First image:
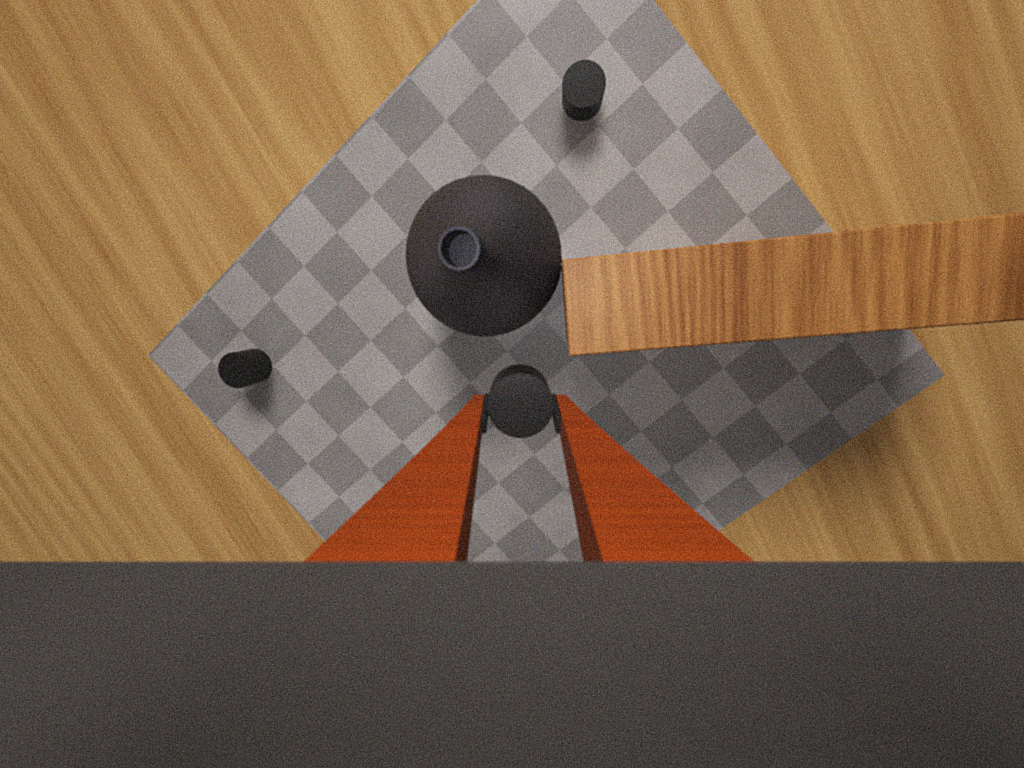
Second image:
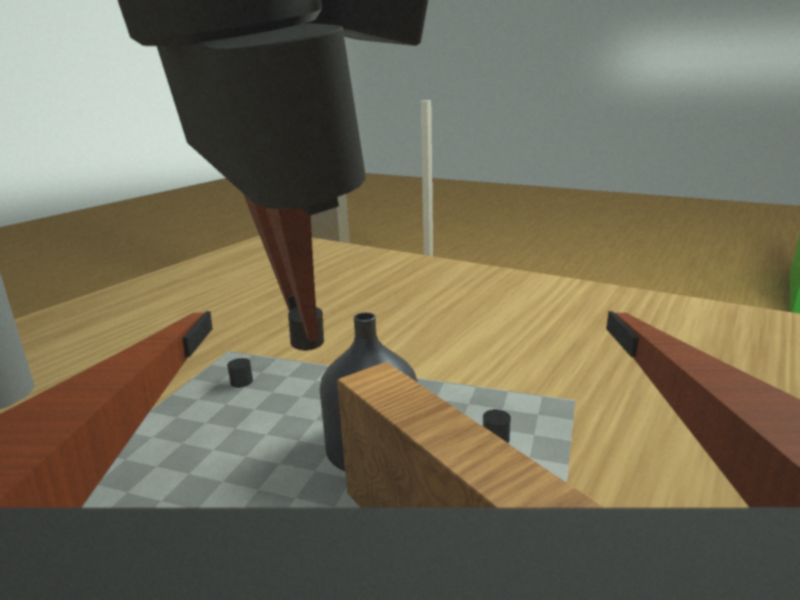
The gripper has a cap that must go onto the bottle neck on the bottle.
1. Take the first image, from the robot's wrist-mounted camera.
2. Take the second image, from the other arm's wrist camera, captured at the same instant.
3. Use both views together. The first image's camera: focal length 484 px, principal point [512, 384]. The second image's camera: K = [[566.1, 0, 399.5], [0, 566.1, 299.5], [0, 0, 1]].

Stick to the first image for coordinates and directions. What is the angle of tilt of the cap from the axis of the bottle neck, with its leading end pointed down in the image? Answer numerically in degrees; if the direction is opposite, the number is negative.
0

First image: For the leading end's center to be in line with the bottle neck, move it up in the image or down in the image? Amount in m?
up, 0.0407 m

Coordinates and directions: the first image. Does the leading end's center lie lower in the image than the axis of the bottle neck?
yes

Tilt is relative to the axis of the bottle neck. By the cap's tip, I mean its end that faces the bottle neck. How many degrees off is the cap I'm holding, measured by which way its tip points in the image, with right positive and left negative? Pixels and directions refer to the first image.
-6°

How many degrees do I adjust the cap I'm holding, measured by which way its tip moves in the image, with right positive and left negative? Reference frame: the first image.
6°
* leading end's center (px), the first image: [519, 393]
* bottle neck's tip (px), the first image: [458, 248]
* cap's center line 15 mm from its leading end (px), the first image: [520, 405]
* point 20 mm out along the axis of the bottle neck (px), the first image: [441, 241]
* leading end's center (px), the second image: [307, 342]
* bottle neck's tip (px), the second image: [364, 316]
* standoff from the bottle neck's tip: 0.0025 m
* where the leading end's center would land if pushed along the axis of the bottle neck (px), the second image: [307, 346]
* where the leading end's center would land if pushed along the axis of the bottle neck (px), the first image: [520, 391]
